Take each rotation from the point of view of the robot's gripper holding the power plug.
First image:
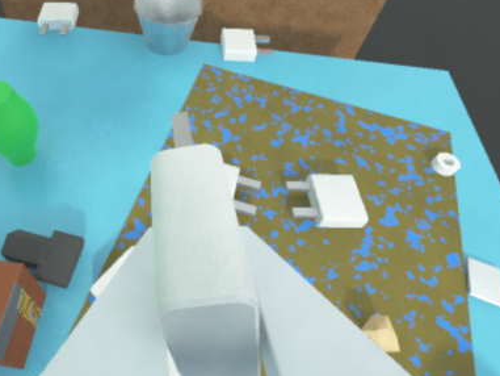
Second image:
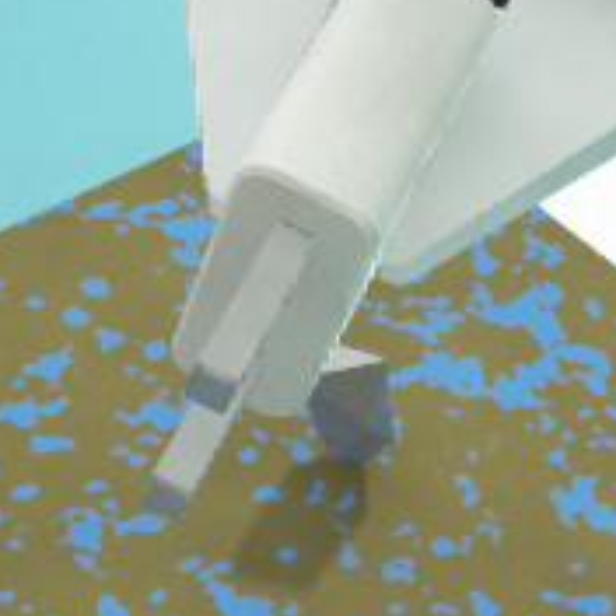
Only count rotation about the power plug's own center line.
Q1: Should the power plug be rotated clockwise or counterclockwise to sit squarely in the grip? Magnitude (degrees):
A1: clockwise, 12 degrees
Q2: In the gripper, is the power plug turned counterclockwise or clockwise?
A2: counterclockwise
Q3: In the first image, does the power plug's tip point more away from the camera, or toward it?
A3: away
